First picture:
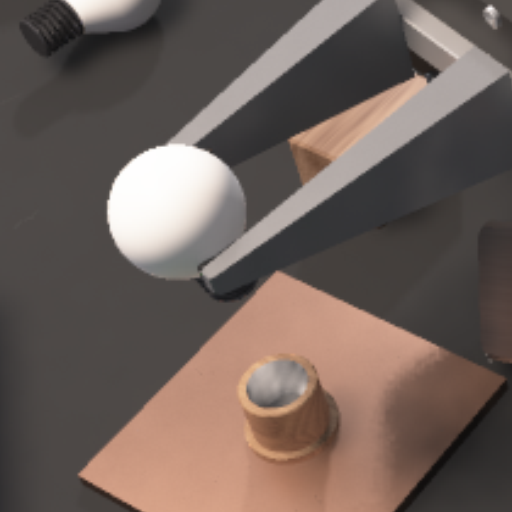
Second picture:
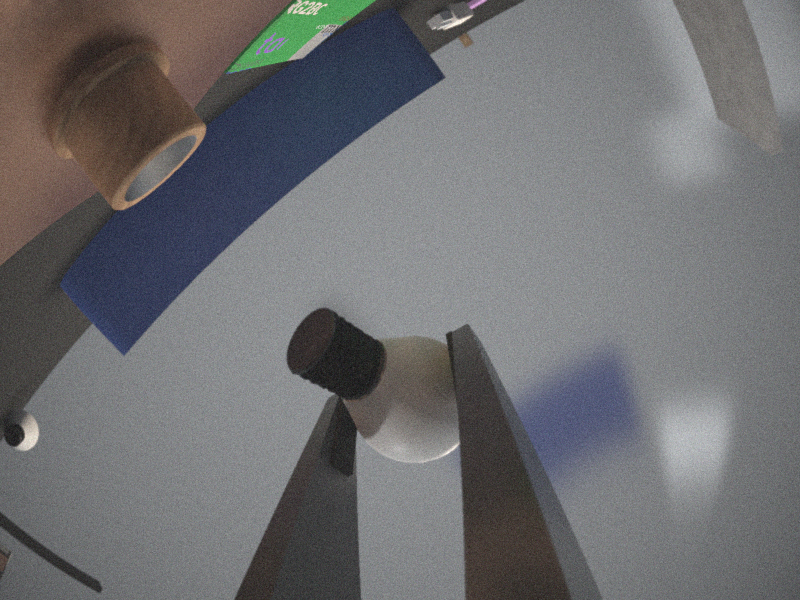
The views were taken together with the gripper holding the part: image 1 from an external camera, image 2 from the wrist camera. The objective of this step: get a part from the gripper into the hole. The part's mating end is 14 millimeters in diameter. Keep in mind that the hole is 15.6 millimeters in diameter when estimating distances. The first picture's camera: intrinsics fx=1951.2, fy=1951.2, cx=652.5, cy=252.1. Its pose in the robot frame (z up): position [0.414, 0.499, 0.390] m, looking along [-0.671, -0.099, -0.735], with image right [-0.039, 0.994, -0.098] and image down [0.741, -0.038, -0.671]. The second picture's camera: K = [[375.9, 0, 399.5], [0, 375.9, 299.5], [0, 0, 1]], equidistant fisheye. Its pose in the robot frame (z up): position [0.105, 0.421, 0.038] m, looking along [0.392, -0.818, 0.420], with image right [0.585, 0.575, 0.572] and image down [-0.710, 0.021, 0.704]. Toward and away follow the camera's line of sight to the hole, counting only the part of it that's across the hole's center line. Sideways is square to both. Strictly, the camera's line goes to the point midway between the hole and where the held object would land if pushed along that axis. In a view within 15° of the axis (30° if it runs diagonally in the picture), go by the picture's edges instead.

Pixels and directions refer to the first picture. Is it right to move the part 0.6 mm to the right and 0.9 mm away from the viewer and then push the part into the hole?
No. That move goes the wrong way. Swing the part's tail end 11° to the right and 10° away from the viewer, pivoting on its leading end. Shift the part 0.6 mm to the right and 0.9 mm toward the viewer. Then push it straight in.
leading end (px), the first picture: (233, 277)
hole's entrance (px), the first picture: (277, 383)
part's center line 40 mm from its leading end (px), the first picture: (161, 193)
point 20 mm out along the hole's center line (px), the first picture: (257, 332)
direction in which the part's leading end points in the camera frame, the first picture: [0.20, 0.47, 0.86]
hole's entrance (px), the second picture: (160, 168)
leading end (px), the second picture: (307, 338)
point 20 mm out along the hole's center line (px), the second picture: (236, 257)
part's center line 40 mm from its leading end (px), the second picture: (435, 410)
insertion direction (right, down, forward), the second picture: [-0.57, -0.70, -0.42]
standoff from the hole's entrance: 39.4 mm
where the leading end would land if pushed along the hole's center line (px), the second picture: (158, 172)
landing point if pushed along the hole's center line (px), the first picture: (273, 382)
